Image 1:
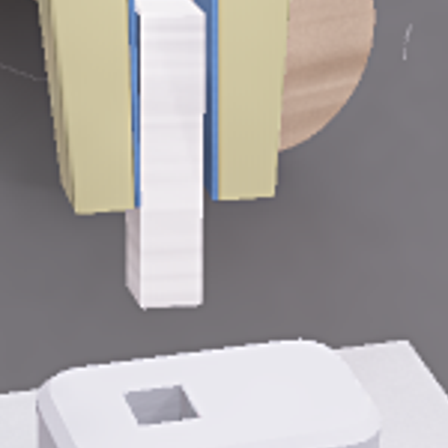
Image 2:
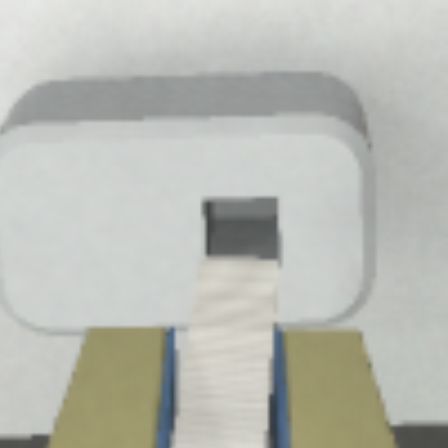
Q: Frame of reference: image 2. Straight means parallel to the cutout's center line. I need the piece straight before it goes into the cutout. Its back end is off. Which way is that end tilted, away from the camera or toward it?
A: Away from the camera.
